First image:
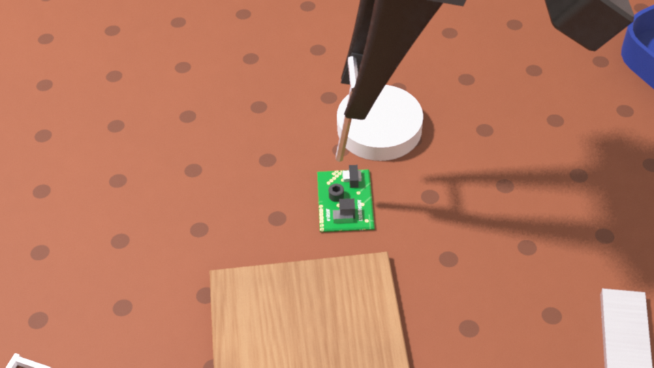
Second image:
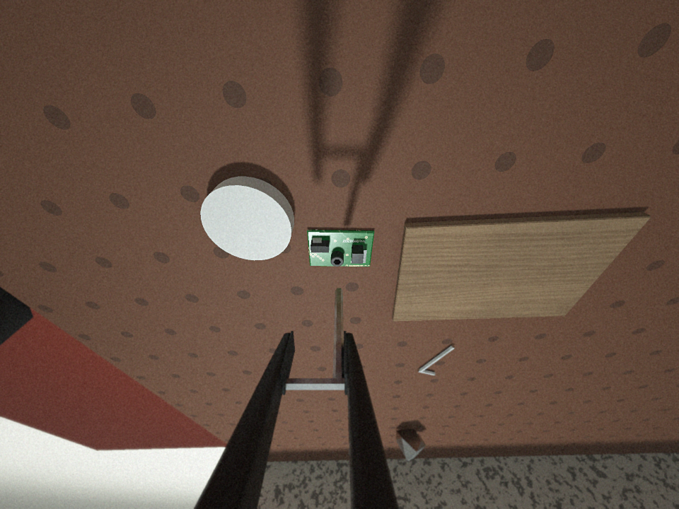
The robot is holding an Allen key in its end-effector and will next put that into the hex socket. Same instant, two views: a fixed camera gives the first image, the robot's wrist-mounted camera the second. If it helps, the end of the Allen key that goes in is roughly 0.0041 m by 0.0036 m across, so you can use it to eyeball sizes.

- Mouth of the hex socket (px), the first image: (336, 188)
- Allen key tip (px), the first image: (339, 159)
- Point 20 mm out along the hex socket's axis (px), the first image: (335, 163)
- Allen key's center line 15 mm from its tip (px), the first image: (343, 139)
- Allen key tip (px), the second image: (338, 290)
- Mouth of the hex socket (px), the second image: (337, 262)
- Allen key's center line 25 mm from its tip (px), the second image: (338, 326)
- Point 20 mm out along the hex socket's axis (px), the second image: (336, 286)
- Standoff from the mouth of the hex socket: 24.8 mm
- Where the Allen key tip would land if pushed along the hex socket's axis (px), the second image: (339, 259)
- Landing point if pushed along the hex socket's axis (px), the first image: (339, 190)
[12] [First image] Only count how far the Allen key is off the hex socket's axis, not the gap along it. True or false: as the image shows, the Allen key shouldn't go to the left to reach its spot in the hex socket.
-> False
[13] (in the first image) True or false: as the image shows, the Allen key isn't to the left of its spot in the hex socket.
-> True
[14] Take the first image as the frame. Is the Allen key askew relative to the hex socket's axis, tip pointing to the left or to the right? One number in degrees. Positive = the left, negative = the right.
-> 9
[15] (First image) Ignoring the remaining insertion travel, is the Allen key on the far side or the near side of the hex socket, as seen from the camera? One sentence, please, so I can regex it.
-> It is on the near side.
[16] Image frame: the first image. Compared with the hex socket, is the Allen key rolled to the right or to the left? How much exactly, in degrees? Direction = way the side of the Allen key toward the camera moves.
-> Can't tell exactly from this view: probably between 17 degrees left and 19 degrees right. A closer look or another angle would help.
